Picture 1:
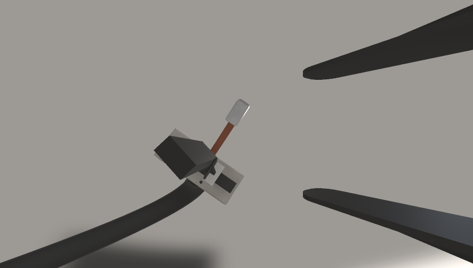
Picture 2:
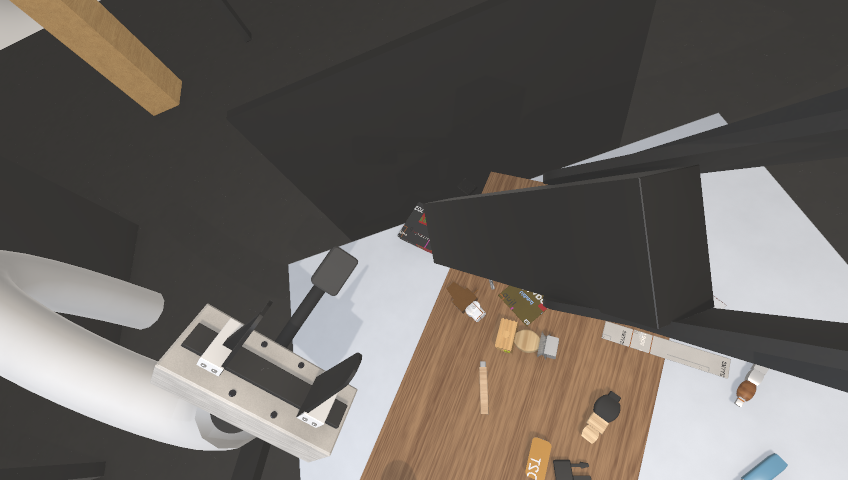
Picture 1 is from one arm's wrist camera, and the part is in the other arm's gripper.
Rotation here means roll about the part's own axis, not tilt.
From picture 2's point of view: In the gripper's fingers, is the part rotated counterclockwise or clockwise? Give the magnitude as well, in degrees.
Counterclockwise, 12.4°

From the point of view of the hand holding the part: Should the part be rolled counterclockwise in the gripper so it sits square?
No

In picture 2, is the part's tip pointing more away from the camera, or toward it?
Away
